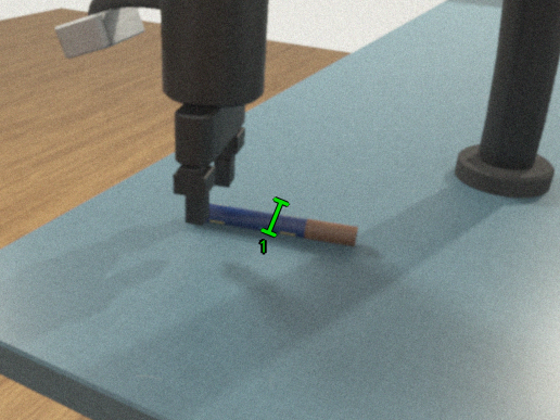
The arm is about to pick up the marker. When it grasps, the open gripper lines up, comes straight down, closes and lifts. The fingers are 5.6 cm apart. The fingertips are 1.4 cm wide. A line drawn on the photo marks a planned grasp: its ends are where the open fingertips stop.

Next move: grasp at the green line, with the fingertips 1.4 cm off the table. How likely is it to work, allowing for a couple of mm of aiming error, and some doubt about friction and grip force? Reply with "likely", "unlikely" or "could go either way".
unlikely
